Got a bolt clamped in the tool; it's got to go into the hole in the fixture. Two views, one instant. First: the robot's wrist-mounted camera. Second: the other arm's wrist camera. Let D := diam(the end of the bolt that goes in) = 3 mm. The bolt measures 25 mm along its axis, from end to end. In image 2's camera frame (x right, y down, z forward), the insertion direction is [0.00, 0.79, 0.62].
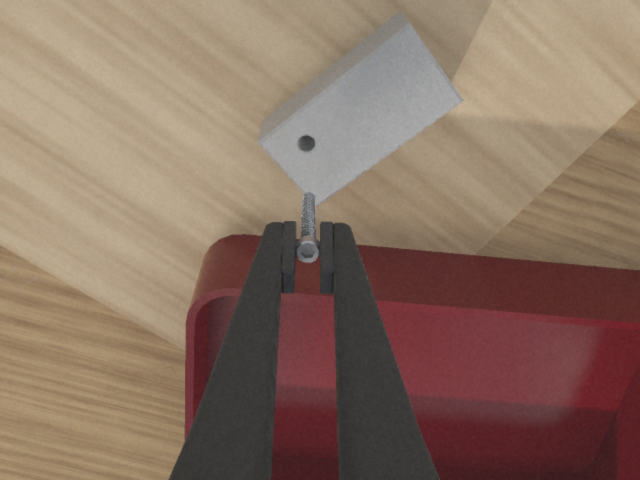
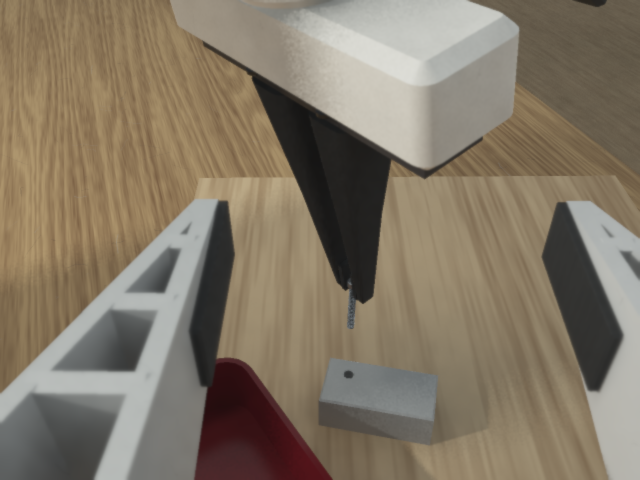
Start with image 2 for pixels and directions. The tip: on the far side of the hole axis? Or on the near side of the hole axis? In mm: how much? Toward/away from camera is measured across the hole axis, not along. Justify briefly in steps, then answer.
Image 2: tip at (350, 326), hole at (348, 374)
Image 1: tip at (308, 197), hole at (306, 144)
Let g be the gap along the axis, d the offset away from image 2's camera, and s the offset to the right in image 2
s ≈ -0.1 mm
In image 2 it looks 18.9 mm out along the axis: 0.64 g + 0.77 d = 18.9
In image 1 it looks 11.6 mm out along the axis: 0.35 g - 0.62 d - 0.7 s = 11.6
Solving: g = 30.9 mm, d = -1.1 mm
So: near side, 1.1 mm
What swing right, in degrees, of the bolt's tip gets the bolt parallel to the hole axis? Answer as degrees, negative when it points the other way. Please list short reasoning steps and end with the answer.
Tip at (350, 326)
10 mm back along its center line: (351, 309)
If it were straight, that would be at (351, 309)
The difference has a component of 0.4 px right
At about 2.51 px/mm, that's 0.4 / 2.51 = 0.2 mm
Its back end leans asin(0.2 / 10) = 1° that way, so its tip points left
So: 1
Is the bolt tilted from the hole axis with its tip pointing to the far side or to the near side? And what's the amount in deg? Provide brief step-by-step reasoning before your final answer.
Tip at (350, 326)
10 mm back along its center line: (351, 309)
If it were straight, that would be at (351, 309)
The difference has a component of 0.3 px to the far side
At about 1.76 px/mm, that's 0.3 / 1.76 = 0.2 mm
Its back end leans asin(0.2 / 10) = 1° that way, so its tip points to the near side
So: near side, 1°
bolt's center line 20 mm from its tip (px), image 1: (308, 240)
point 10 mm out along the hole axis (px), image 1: (306, 158)
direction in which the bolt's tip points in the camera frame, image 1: [-0.01, -0.47, 0.88]
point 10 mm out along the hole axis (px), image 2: (349, 358)
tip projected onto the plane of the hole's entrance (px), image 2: (348, 376)
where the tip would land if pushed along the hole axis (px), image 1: (309, 147)
